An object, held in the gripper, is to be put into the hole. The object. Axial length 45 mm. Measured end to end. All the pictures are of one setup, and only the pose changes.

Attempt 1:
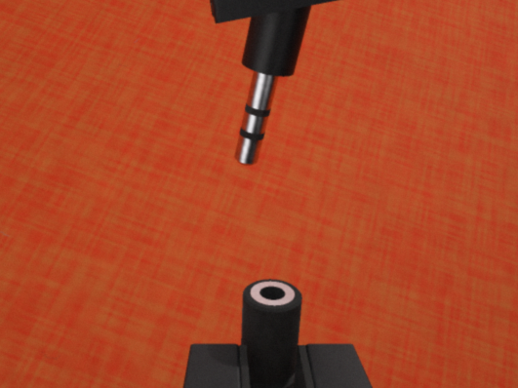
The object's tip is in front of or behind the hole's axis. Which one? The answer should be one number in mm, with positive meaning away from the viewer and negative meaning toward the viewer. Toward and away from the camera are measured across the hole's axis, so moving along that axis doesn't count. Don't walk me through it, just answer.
-0.9
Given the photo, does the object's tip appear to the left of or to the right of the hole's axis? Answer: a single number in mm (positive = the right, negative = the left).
-5.1
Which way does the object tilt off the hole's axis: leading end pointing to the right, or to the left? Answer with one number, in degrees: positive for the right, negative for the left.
-11
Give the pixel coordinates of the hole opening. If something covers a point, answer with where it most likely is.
[272, 293]

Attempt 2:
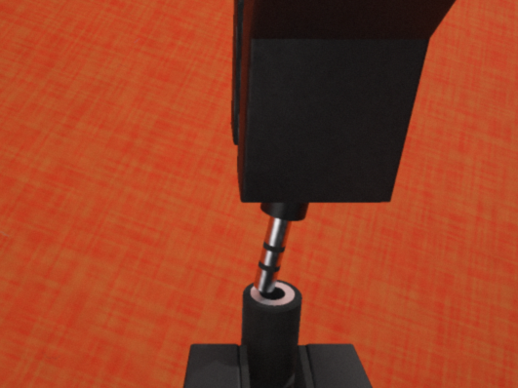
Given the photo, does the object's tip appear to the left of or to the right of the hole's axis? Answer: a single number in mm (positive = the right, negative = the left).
-1.5
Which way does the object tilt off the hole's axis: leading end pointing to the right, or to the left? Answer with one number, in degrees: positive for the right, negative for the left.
-10
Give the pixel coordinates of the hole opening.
[272, 293]

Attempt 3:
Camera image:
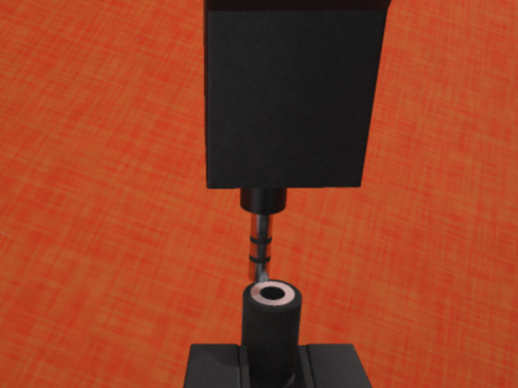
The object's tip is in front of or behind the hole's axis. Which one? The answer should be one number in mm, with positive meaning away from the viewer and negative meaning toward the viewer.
1.7
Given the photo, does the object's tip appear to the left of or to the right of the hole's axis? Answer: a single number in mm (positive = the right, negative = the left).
-2.4
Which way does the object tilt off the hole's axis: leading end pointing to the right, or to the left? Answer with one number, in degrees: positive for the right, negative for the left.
-1
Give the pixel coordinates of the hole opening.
[272, 293]

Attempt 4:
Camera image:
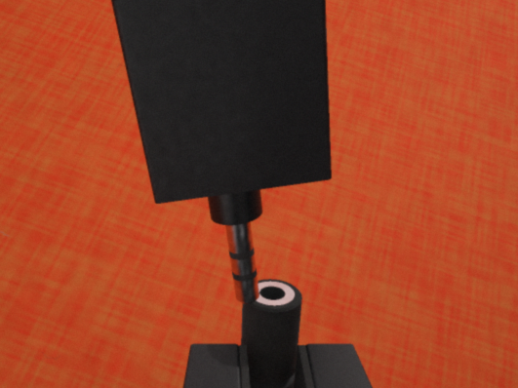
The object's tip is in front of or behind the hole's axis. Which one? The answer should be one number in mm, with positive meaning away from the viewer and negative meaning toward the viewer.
-9.4
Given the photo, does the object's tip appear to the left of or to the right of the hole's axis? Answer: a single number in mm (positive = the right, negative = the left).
-3.7
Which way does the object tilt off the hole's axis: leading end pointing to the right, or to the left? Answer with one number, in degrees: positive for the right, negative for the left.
8
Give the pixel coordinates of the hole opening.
[272, 293]

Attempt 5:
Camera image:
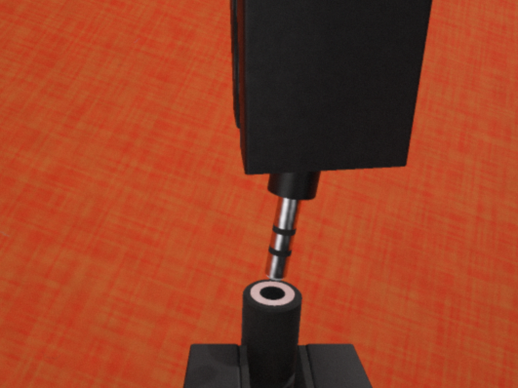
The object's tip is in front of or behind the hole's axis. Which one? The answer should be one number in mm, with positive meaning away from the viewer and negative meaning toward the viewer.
-3.3
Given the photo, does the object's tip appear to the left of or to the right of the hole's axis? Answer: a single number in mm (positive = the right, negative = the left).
0.3
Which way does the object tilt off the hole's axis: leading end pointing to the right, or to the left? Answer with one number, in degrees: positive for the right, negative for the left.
-7
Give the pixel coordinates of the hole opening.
[272, 293]

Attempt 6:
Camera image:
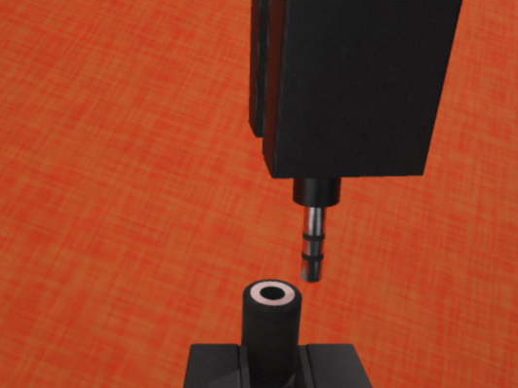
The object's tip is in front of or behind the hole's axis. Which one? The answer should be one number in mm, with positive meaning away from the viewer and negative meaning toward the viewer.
1.1
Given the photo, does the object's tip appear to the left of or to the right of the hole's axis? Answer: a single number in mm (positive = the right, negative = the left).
6.1
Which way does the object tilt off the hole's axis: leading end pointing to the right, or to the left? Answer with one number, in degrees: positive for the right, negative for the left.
2
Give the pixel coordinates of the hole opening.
[272, 293]

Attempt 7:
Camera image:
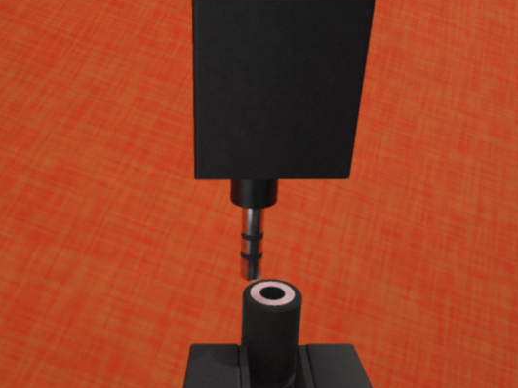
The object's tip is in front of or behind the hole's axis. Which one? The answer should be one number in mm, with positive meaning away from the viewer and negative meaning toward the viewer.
0.4
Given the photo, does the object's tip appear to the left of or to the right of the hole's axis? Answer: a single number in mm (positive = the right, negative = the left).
-3.7
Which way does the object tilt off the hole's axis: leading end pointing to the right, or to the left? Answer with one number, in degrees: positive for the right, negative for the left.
0
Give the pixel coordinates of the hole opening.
[272, 293]

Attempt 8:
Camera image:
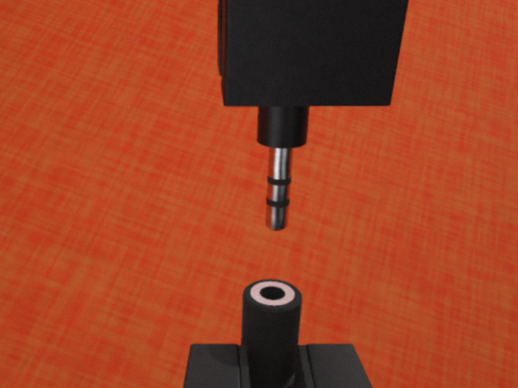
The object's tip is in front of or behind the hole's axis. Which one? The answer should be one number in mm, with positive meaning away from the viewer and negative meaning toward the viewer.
0.0
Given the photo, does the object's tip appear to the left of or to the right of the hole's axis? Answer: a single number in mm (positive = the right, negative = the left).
0.0
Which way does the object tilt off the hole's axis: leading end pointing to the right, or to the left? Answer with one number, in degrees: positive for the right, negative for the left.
0
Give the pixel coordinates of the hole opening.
[272, 293]
